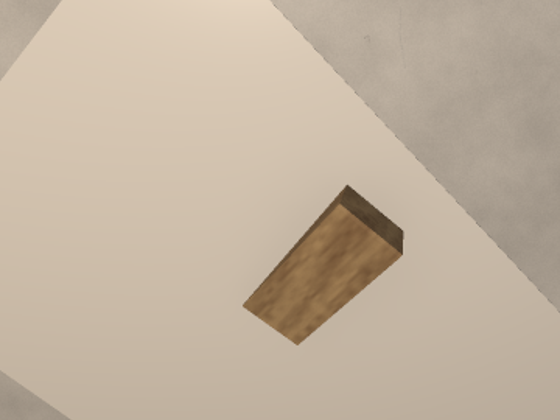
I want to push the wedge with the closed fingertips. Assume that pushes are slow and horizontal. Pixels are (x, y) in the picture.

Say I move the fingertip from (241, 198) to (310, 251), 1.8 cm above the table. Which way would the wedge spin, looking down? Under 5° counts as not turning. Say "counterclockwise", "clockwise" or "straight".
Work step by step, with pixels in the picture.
In the picture, it goes mostly right.
The center of mass is at (333, 260). Projected to the push's height, it's at (331, 266).
The push's line passes through the center of mass.
Pushing right, through the center of mass, slides it with almost no turn.
Answer: straight
